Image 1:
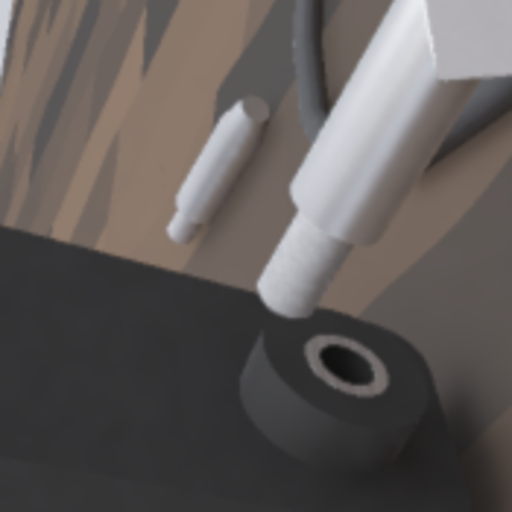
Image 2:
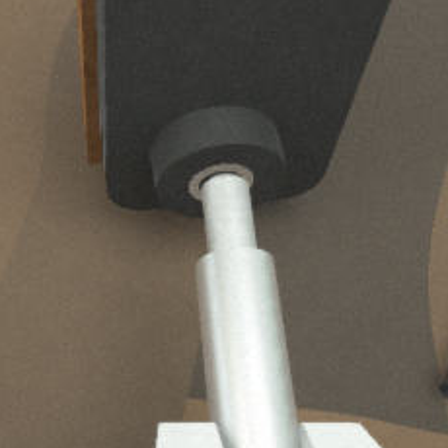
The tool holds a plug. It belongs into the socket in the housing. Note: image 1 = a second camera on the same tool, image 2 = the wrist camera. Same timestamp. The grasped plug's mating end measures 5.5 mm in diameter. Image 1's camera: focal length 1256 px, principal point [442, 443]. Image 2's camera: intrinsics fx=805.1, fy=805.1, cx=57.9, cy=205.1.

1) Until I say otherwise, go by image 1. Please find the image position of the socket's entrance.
[347, 365]
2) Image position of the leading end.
[282, 302]
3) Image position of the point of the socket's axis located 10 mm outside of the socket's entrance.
[390, 284]
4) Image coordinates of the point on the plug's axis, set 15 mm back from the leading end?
[359, 173]
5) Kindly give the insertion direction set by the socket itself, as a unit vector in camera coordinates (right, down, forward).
[-0.44, 0.70, 0.56]
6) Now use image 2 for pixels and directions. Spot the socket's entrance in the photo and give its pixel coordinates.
[220, 183]
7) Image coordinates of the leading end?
[224, 182]
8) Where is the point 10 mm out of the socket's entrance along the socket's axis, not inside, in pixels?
[233, 248]
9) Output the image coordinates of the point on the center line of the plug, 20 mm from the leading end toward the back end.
[243, 340]
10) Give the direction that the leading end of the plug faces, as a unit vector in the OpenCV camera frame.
[0.00, -0.87, 0.50]
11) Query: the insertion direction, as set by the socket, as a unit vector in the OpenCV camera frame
[-0.05, -0.83, 0.55]
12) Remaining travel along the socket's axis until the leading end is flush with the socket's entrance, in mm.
6.2 mm
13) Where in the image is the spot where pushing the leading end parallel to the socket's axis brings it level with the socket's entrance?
[215, 141]
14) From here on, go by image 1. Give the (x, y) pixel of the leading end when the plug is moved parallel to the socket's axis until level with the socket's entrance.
[257, 354]
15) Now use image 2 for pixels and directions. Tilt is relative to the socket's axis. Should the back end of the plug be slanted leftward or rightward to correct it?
It should be slanted rightward.
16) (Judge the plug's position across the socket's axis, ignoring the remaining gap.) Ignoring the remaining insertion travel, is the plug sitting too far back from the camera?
No.
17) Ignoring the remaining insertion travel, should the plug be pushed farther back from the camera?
Yes.
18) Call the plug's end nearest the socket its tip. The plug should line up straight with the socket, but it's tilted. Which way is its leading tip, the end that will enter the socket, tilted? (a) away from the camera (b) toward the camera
b
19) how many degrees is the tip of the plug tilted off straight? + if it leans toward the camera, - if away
+2°
